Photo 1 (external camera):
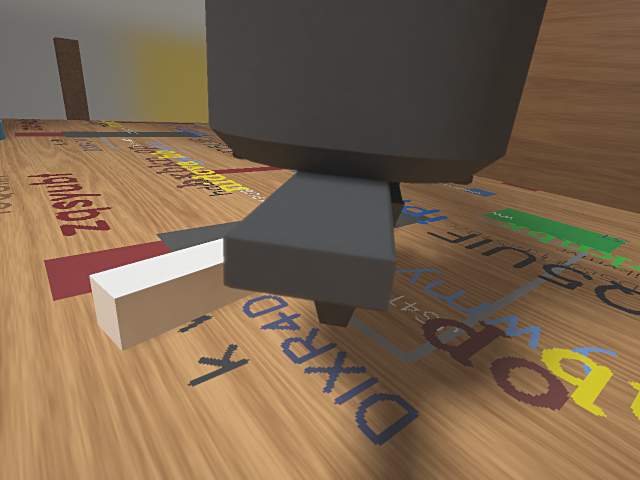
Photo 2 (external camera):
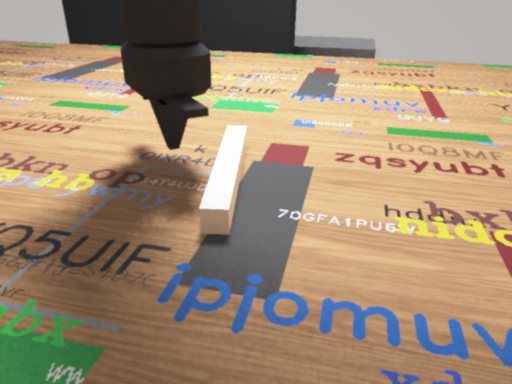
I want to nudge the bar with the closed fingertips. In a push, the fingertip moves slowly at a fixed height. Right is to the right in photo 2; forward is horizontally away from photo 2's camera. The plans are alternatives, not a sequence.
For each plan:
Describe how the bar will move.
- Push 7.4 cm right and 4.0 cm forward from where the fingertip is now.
It slides, and turns clockwise by about 20° (seen from above).
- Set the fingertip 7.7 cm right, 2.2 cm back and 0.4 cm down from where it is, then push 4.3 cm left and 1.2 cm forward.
It slides, and turns counterclockwise by about 25° (seen from above).
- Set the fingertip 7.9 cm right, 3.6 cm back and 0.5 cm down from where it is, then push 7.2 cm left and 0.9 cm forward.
It slides, and turns counterclockwise by about 30° (seen from above).
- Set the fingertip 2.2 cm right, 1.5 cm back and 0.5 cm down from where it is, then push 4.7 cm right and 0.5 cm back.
It slides, and turns clockwise by about 30° (seen from above).
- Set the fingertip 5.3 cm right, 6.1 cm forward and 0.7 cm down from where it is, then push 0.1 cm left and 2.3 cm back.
It slides along with almost no turn.
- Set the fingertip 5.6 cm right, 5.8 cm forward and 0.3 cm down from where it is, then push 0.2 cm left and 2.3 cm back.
It slides along with almost no turn.
